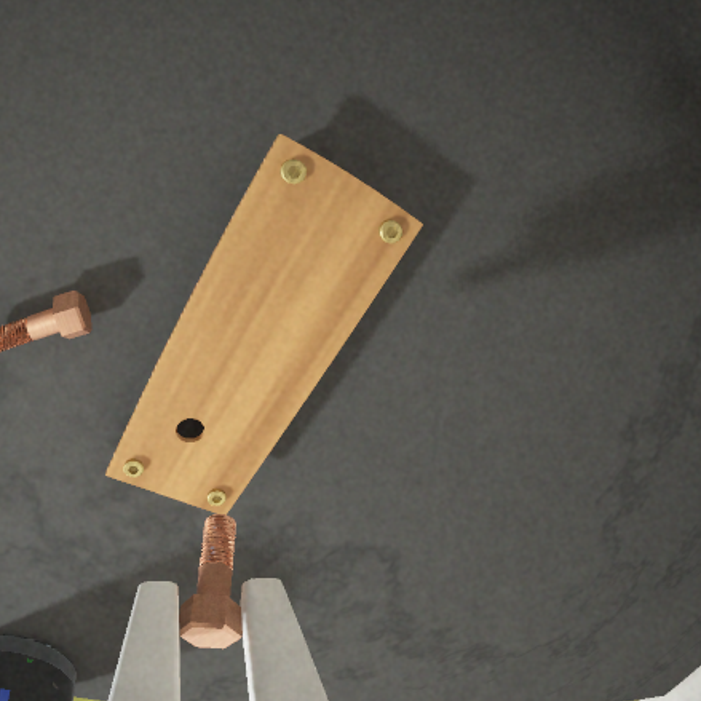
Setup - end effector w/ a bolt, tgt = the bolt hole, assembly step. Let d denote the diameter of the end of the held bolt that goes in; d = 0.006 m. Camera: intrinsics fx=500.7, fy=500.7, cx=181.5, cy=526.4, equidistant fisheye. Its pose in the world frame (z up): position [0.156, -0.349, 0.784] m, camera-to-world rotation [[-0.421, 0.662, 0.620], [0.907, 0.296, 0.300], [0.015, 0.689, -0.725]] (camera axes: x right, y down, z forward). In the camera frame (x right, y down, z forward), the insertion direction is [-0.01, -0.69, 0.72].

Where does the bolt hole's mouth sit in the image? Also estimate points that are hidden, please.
[190, 430]

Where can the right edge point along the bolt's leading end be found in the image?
[235, 523]

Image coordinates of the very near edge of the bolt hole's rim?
[189, 418]

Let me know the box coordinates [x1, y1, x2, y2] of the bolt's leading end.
[205, 513, 235, 531]

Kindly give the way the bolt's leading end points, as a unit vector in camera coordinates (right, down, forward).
[0.12, -0.81, 0.58]

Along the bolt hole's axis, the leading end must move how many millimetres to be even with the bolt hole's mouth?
30.4 mm

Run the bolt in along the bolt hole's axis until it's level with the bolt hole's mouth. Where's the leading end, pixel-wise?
[210, 434]

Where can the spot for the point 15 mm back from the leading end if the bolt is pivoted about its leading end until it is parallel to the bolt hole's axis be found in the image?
[226, 584]

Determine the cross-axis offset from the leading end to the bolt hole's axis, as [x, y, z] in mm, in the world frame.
[1.1, -4.8, 0.0]

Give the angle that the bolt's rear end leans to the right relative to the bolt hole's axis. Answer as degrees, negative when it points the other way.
-9

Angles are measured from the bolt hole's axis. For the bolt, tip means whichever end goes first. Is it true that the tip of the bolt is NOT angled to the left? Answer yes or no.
yes

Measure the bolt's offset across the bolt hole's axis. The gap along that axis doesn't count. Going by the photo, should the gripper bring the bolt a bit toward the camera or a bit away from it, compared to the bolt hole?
A bit toward the camera, 1.4 mm.

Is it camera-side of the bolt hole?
No.

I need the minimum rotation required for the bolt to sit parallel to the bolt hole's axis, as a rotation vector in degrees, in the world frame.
[-3, -13, 0]

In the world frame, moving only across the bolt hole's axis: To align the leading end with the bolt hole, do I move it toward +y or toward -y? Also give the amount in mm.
4.8 mm -y

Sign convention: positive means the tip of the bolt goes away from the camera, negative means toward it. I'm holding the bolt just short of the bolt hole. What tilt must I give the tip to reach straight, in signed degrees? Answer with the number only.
10

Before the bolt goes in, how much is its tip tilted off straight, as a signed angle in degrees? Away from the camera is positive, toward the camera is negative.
-10°

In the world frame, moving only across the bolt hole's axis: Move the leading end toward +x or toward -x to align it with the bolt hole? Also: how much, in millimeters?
1.1 mm +x

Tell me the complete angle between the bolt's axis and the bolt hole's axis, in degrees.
13
